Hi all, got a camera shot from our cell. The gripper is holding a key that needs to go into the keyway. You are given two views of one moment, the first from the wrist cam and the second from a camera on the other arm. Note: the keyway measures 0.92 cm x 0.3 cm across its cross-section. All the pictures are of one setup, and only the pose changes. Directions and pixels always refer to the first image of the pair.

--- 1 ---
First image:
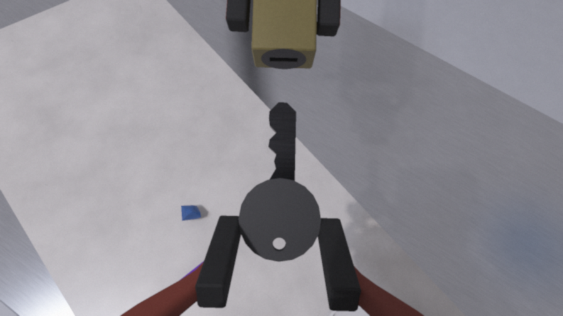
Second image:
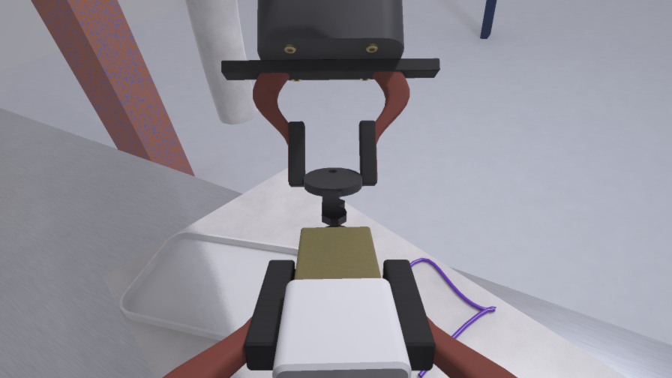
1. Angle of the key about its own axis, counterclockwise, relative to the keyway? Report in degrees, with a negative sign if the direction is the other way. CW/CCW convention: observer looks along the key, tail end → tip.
0
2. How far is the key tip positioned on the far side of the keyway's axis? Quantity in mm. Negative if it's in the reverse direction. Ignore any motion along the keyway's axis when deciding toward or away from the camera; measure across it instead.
0.0
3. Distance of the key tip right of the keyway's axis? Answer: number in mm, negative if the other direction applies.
0.0
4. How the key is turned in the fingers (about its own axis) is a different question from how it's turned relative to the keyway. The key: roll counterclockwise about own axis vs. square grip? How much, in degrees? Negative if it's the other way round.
0
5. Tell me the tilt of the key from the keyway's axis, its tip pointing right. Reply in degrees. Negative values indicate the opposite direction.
0
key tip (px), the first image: (282, 103)
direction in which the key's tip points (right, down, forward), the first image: [0.02, -0.99, 0.11]
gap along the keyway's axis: 14.9 mm

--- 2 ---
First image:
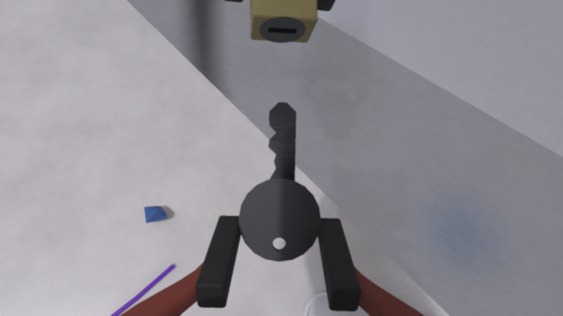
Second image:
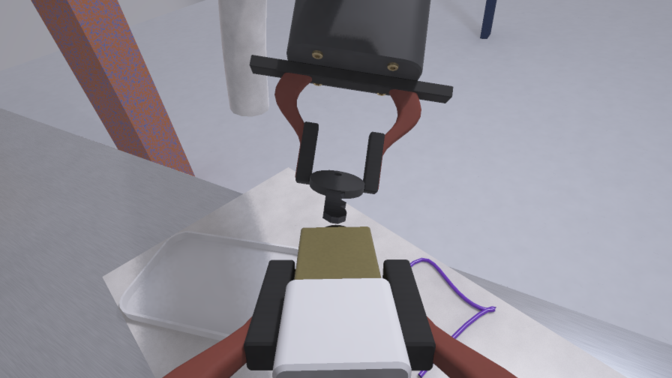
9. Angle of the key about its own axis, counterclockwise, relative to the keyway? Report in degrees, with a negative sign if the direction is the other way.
9
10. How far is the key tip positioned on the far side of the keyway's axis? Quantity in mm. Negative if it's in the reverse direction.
3.5
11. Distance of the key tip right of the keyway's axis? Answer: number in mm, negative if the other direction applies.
-0.7
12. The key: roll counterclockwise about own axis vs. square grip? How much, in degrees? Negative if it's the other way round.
0
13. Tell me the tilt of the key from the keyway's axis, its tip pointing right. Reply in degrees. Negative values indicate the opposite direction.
3
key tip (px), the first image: (282, 103)
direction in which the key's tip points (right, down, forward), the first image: [0.02, -0.99, 0.11]
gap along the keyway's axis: 23.0 mm

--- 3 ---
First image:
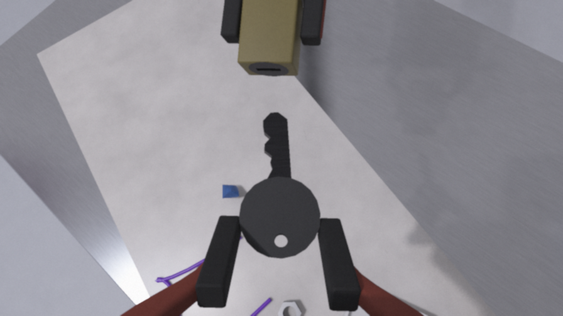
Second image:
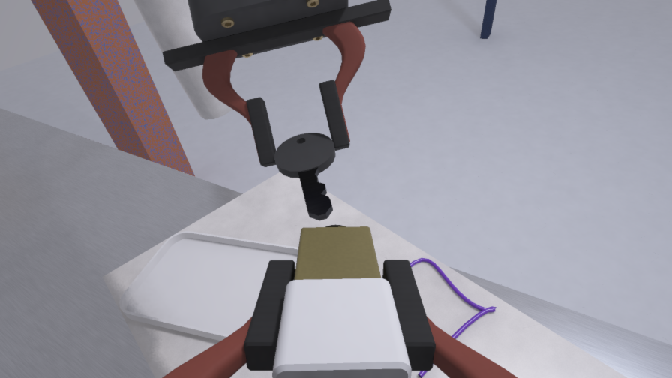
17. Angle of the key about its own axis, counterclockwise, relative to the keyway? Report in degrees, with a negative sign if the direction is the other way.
-12
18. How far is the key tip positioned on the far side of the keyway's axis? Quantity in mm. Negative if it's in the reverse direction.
-2.2
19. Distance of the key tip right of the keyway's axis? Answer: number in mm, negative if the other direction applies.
3.6
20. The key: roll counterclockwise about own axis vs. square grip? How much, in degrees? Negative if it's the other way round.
0
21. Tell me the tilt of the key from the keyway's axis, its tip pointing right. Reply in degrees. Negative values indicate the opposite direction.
-7
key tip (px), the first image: (274, 114)
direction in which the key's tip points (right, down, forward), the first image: [-0.05, -0.93, 0.37]
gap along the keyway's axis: 16.6 mm

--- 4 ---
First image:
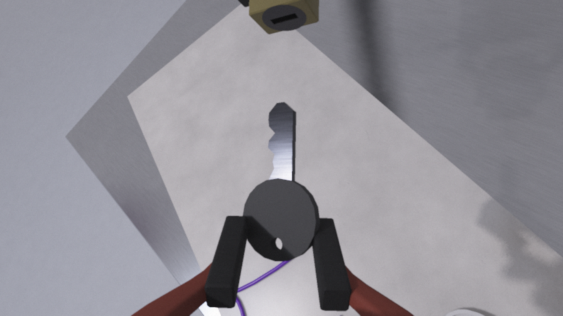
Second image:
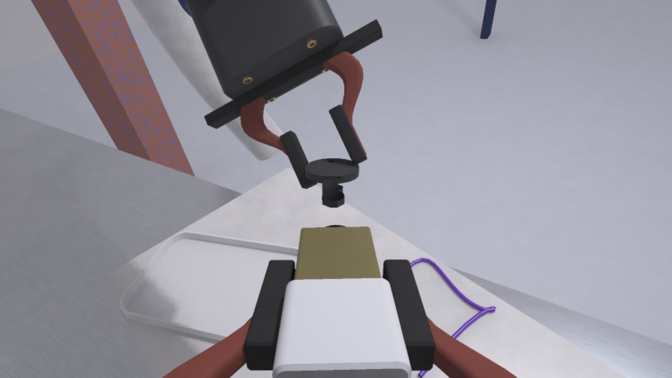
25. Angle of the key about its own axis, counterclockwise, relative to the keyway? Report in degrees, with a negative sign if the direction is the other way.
0
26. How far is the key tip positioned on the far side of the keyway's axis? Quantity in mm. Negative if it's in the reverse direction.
0.1
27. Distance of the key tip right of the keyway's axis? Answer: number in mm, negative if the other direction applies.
0.1
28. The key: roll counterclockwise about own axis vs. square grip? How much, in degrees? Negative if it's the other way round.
27
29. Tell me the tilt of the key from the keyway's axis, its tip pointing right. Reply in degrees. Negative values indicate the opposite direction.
0
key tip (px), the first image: (282, 103)
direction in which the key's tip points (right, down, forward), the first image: [0.02, -0.99, 0.11]
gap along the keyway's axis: 29.0 mm

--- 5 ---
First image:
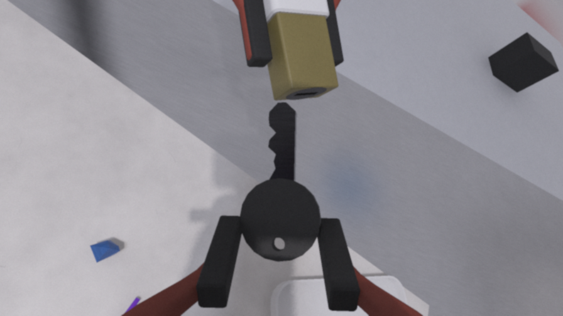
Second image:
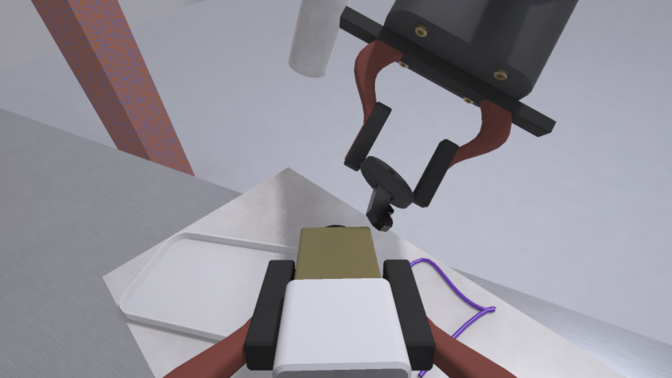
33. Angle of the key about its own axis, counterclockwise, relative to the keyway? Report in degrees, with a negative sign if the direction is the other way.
39
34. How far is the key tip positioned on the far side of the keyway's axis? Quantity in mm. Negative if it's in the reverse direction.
-10.9
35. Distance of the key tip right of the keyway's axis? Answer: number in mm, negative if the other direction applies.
-8.4
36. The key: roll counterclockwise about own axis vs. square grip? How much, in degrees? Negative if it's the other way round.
12
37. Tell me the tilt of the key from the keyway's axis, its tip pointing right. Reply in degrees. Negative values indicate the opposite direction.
12
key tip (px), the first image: (282, 103)
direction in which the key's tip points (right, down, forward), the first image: [0.02, -0.99, 0.11]
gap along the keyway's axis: 3.9 mm
